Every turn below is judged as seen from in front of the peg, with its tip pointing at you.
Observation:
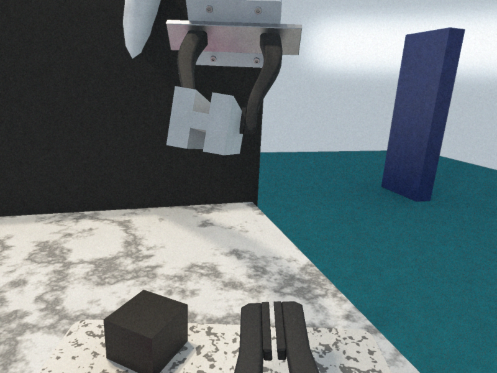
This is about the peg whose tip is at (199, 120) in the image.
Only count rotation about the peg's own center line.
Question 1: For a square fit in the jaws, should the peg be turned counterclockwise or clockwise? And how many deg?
counterclockwise, 7°

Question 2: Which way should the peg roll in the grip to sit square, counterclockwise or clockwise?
counterclockwise
